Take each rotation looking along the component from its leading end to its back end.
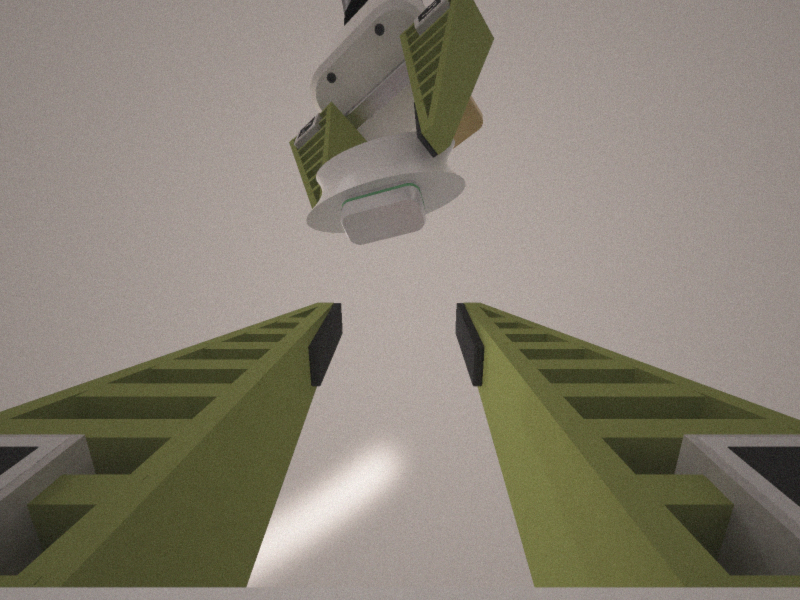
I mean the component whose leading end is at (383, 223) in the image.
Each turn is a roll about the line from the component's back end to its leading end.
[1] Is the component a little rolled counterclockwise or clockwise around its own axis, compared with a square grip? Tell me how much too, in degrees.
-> Clockwise, 23°
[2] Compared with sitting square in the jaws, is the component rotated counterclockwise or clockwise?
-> Clockwise
